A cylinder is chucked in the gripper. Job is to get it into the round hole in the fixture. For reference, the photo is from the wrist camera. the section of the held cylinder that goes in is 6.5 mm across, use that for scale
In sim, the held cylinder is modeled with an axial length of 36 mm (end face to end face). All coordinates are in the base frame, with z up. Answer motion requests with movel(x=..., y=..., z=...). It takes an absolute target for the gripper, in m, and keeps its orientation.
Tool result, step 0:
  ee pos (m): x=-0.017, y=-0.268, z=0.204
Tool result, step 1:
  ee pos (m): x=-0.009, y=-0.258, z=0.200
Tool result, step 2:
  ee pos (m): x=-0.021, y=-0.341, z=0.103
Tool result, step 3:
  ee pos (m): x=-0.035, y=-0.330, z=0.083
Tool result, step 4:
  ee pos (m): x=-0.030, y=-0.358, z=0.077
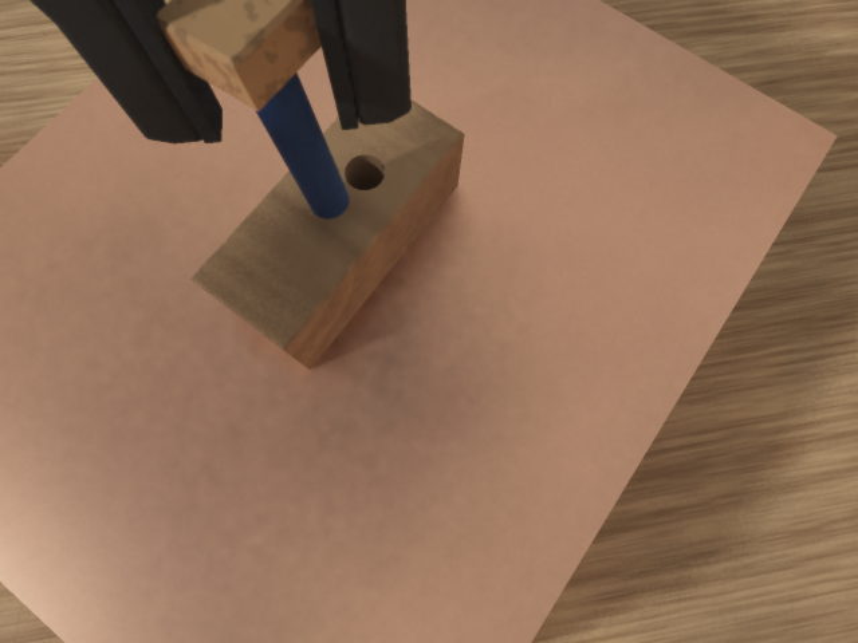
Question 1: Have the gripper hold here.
movel(x=-0.030, y=-0.358, z=0.077)

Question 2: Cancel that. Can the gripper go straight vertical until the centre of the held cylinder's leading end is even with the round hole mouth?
movel(x=-0.030, y=-0.358, z=0.077)
